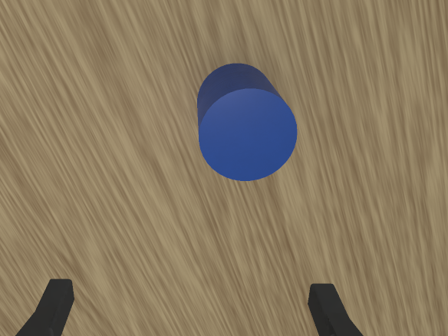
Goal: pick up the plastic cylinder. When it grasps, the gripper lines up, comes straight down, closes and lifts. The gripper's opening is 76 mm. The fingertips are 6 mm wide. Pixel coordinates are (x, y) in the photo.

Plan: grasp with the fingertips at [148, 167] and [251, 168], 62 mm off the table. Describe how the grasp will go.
A finger hits the plastic cylinder on the way in.
